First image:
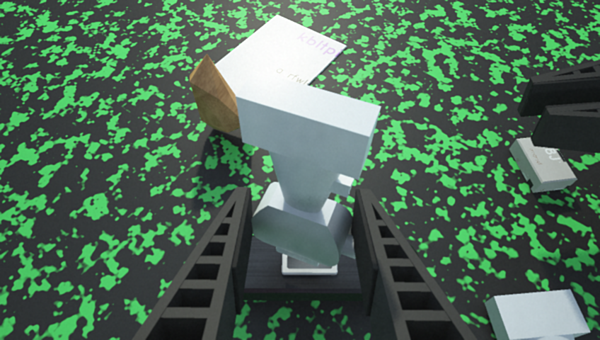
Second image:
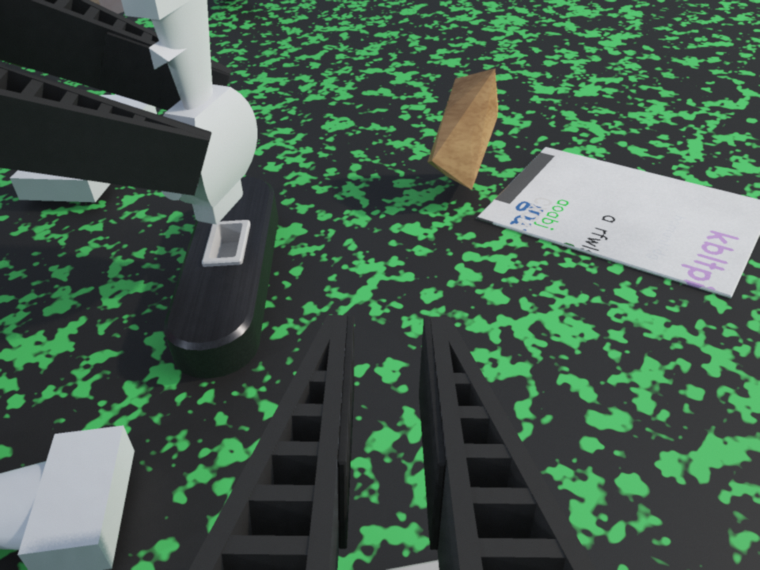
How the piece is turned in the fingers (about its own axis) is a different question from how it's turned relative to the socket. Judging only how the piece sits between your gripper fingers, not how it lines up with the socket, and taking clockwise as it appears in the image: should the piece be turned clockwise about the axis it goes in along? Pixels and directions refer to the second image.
No

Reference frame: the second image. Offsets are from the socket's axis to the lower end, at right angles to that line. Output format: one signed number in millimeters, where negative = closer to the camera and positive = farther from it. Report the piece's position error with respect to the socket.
4

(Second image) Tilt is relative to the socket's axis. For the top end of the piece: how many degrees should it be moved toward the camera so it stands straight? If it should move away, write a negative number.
-2°

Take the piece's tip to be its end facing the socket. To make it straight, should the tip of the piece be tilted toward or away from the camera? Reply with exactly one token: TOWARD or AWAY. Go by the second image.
TOWARD

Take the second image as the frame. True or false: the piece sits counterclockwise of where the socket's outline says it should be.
False.

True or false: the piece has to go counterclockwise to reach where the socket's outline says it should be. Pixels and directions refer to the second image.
True.
